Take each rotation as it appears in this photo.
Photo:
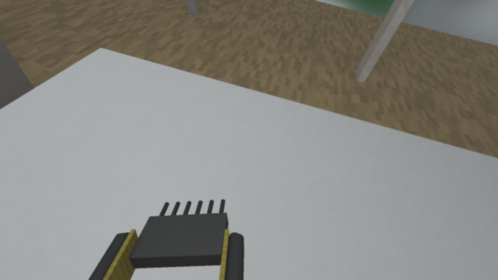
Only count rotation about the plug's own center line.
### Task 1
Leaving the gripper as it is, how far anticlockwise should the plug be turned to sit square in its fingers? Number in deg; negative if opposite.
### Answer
-4
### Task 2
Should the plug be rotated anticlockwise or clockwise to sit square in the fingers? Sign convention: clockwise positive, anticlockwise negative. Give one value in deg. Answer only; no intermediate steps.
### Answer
4
